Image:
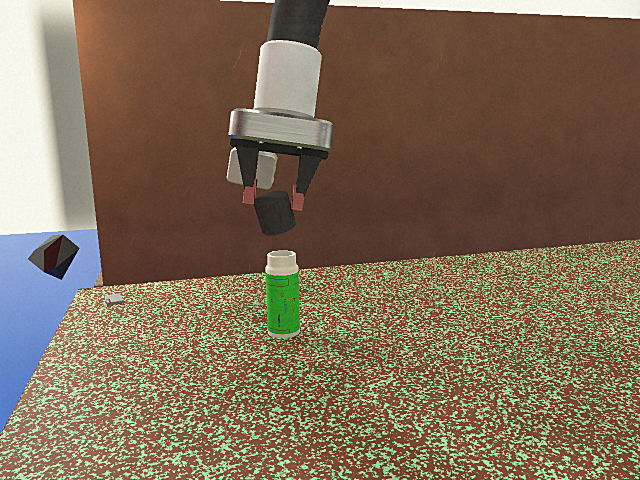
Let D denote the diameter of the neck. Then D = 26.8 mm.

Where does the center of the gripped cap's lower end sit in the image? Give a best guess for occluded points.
(279, 227)
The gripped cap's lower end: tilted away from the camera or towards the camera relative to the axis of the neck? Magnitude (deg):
Away, 11.9°
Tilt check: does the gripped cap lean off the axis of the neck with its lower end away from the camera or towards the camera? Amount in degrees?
Away, 11.9°
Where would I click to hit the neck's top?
(281, 253)
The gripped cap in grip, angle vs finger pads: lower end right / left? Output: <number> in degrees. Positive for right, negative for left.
21.7
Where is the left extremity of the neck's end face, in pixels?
(267, 254)
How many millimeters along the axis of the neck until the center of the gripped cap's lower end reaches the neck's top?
26.4 mm
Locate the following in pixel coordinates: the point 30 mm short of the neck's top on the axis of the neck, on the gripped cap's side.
(280, 222)
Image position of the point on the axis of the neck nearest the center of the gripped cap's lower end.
(280, 226)
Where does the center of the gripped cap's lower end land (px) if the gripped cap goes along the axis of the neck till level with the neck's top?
(279, 255)
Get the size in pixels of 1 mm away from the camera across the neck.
0.3
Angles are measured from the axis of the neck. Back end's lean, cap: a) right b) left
b
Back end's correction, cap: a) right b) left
a
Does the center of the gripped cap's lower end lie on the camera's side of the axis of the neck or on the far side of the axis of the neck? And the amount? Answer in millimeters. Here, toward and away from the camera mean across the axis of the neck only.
Can't tell exactly from this view: probably between 16.0 mm to the camera's side and 1.0 mm to the far side. I'd look again from closer, or from another side.
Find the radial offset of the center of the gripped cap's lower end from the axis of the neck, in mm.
5.3 mm
